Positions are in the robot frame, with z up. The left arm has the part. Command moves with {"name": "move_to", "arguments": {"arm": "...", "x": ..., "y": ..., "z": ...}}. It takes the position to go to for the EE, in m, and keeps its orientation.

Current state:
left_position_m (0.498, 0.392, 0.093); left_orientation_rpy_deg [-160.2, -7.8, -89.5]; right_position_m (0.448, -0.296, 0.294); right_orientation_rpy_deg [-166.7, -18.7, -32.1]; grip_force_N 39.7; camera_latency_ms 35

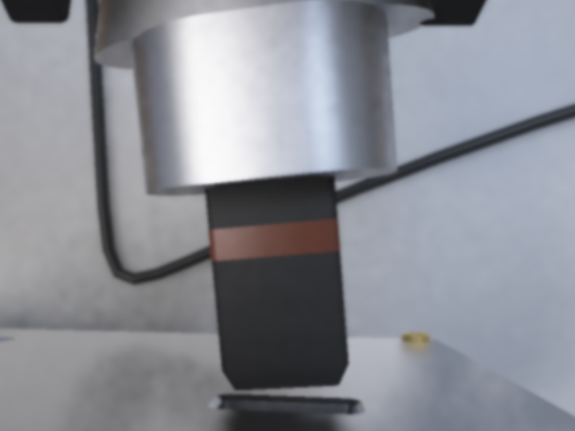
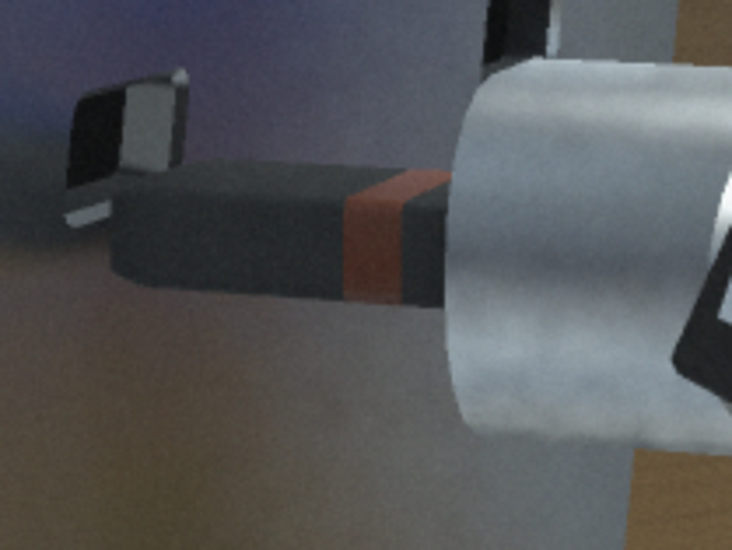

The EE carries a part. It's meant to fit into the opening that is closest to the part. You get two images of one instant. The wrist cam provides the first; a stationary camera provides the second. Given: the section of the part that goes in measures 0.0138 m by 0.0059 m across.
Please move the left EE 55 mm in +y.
{"name": "move_to", "arguments": {"arm": "left", "x": 0.498, "y": 0.447, "z": 0.093}}
